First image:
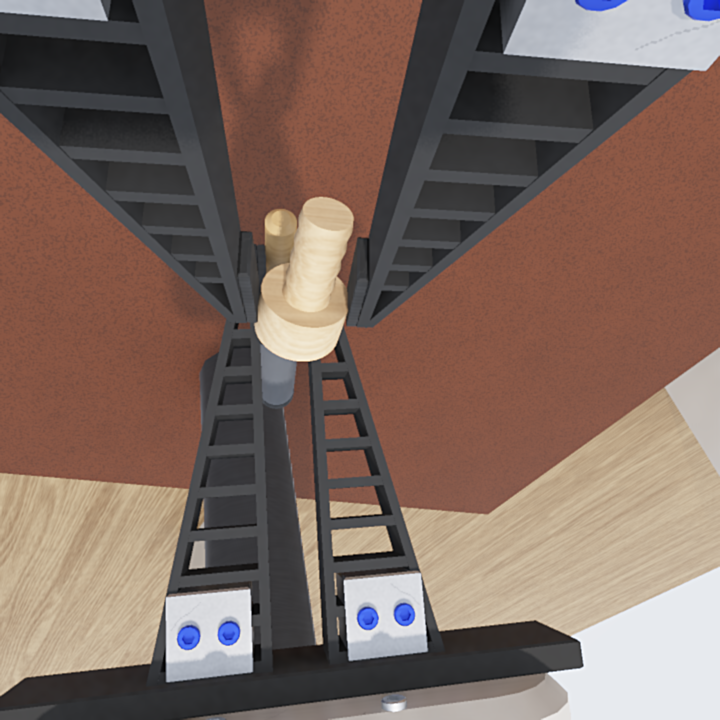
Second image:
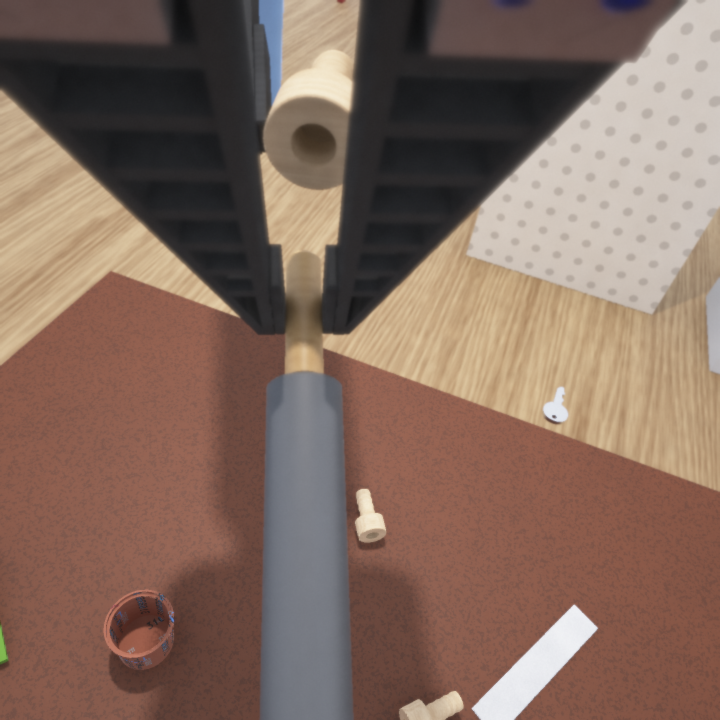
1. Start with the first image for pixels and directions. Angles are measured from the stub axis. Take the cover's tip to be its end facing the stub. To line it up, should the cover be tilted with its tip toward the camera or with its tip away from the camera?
Tilt it 18° with its tip away from the camera.
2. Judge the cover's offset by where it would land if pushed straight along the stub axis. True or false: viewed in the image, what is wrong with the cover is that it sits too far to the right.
True
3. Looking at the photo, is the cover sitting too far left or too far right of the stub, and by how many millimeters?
Too far right, 5 mm
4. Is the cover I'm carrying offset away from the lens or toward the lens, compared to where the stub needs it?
It's offset toward the lens.
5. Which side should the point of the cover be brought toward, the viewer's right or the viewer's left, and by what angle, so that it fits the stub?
The viewer's right, 7°
